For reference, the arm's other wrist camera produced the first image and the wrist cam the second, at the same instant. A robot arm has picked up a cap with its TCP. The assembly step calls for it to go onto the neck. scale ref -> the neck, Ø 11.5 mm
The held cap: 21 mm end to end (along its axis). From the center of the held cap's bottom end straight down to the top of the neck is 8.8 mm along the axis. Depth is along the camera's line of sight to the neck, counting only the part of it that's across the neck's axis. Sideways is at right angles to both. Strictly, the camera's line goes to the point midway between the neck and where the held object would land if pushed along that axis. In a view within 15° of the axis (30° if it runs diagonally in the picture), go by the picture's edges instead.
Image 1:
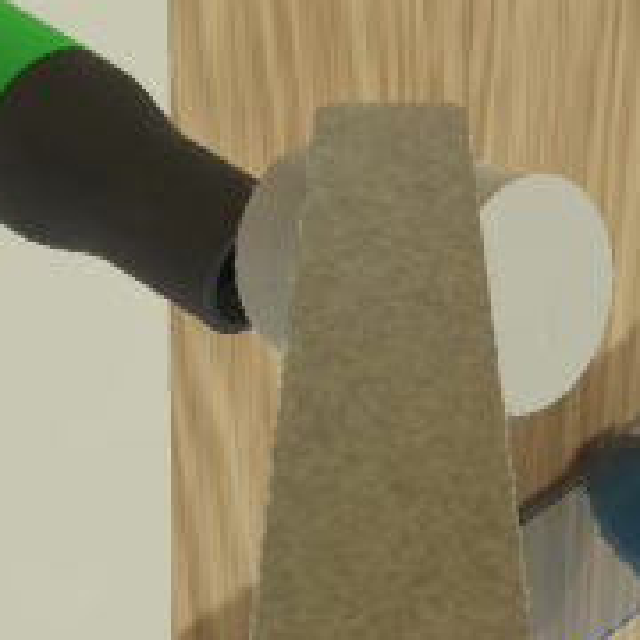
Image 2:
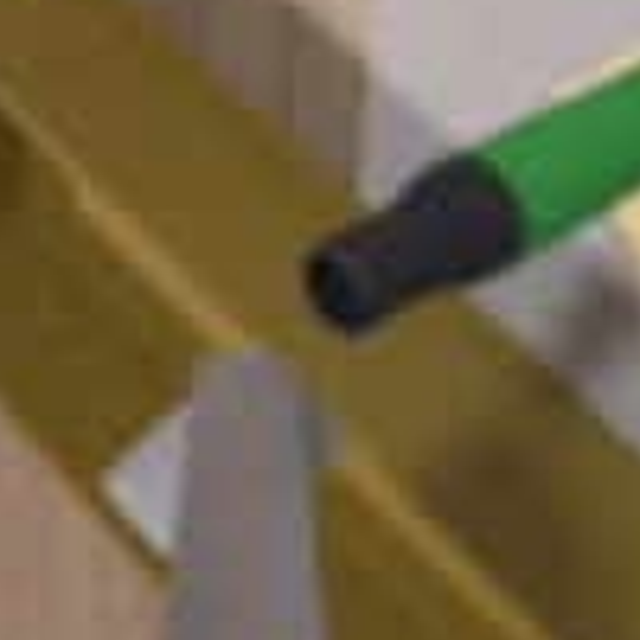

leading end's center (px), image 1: [318, 246]
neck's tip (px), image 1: [259, 268]
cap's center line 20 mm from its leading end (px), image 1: [522, 292]
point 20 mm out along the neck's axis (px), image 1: [460, 392]
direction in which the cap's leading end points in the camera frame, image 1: [-0.69, -0.09, 0.72]
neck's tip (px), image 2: [333, 291]
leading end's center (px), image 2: [290, 399]
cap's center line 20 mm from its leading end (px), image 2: [163, 525]
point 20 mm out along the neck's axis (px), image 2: [195, 365]
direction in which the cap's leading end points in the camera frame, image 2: [0.69, -0.66, 0.30]
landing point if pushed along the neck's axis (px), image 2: [346, 366]
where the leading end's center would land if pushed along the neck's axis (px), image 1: [229, 193]
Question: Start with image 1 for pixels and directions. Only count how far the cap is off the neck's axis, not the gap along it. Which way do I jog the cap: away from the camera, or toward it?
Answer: away
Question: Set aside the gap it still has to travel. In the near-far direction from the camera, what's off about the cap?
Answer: It's too near the camera.
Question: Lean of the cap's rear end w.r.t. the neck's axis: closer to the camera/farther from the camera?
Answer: closer
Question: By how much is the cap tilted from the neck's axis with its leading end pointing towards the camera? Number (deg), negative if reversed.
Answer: -17
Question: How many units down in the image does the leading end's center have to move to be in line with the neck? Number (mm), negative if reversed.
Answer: 3.6
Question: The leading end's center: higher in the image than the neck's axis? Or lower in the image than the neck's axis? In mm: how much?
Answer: higher, 3.6 mm
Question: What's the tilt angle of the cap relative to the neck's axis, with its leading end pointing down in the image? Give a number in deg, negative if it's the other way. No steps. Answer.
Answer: 12
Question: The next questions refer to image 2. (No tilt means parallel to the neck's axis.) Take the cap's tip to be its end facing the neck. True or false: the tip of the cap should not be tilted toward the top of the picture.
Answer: True
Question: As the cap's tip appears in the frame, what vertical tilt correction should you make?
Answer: Tip tilted down
